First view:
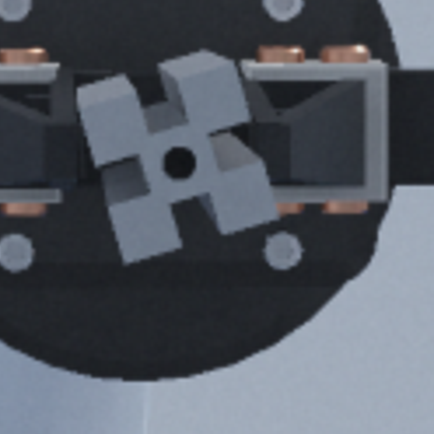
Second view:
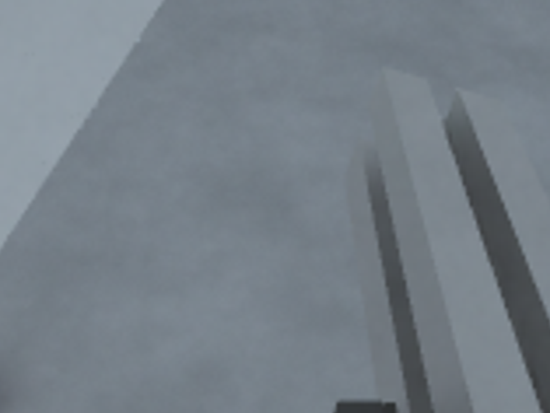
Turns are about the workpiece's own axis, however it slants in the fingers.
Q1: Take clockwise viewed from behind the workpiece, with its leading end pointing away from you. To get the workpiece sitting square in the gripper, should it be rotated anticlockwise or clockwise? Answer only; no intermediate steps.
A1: Anticlockwise
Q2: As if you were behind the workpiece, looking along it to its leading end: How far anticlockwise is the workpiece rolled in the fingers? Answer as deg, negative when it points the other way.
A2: -16
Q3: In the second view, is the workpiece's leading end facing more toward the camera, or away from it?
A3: Away
